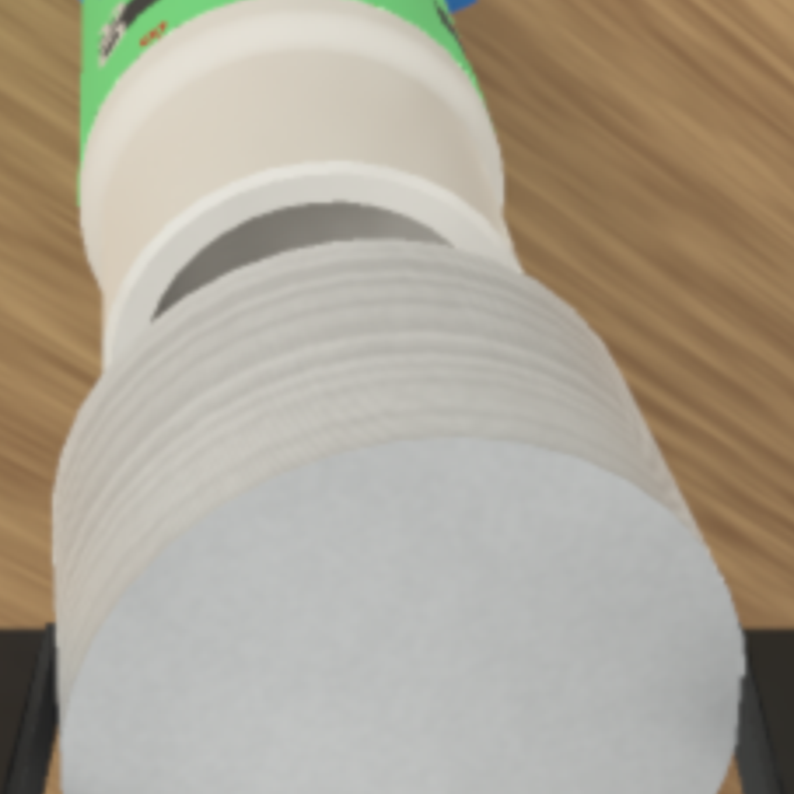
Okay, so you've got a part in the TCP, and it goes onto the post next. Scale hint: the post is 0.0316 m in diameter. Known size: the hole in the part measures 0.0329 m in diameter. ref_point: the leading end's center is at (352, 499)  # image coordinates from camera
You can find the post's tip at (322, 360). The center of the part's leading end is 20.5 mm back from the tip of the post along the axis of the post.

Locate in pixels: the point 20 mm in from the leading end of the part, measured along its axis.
(408, 721)

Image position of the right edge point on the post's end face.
(527, 321)

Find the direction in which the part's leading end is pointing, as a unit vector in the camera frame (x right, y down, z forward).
[-0.17, -0.35, 0.92]

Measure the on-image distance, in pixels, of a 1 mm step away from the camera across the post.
11.9

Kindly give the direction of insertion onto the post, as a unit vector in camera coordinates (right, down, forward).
[-0.13, -0.35, 0.93]

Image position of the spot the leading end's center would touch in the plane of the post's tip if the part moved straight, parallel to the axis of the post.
(320, 326)

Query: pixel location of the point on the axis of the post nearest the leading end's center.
(354, 537)

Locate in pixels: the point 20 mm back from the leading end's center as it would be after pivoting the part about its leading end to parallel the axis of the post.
(392, 724)

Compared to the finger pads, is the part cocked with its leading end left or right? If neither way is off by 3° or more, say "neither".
Left

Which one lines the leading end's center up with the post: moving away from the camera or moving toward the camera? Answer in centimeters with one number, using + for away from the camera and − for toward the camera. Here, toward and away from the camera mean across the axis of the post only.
0.28

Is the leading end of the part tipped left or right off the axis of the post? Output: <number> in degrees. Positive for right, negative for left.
-2

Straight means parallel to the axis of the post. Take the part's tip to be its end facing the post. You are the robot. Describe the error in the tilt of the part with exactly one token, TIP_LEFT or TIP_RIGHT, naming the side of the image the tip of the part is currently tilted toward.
TIP_LEFT
